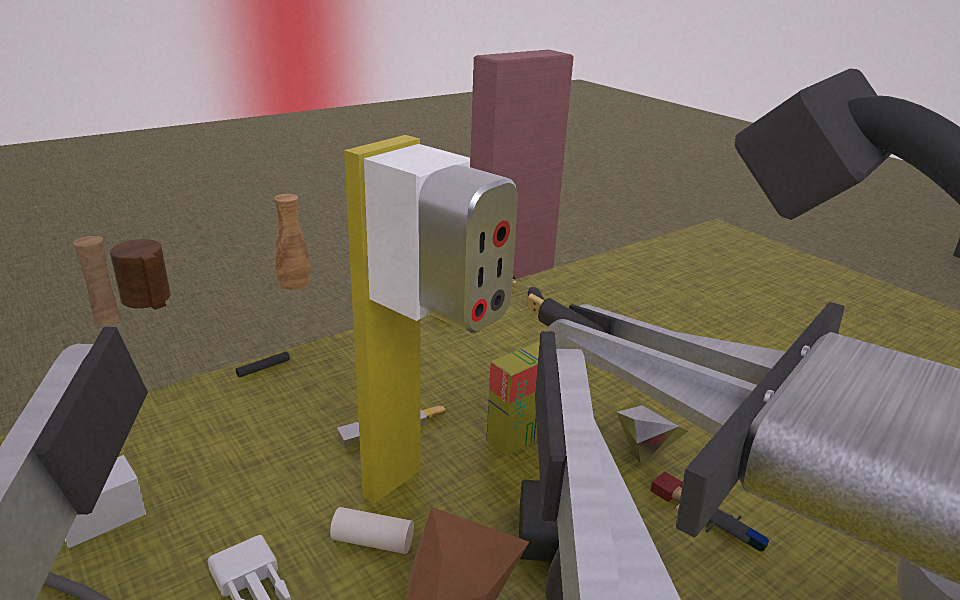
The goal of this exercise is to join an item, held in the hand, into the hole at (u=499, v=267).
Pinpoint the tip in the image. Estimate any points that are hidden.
(529, 301)
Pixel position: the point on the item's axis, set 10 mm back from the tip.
(550, 312)
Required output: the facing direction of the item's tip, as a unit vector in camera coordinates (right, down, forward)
[-0.76, -0.46, 0.45]
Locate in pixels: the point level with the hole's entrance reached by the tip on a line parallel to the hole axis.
(487, 284)
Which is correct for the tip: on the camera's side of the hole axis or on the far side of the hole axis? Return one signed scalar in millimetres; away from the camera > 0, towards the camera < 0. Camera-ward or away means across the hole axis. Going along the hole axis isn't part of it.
-3.6
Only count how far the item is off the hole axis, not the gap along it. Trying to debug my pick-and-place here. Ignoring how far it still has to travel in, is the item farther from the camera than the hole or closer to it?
Closer
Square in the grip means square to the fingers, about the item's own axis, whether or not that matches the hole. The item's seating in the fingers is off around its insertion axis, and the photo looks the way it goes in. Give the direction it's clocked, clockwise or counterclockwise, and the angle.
counterclockwise, 18°
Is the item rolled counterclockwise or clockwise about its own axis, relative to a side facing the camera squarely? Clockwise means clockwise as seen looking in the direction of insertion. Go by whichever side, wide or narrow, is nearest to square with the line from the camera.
clockwise
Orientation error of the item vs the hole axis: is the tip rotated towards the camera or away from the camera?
towards
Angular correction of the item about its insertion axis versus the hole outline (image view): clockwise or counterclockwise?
clockwise
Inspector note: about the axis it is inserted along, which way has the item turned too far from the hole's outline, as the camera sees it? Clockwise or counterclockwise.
counterclockwise
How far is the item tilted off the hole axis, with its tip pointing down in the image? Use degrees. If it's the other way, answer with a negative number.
-8
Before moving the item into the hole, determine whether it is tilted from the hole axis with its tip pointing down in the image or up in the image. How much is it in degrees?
up, 8°
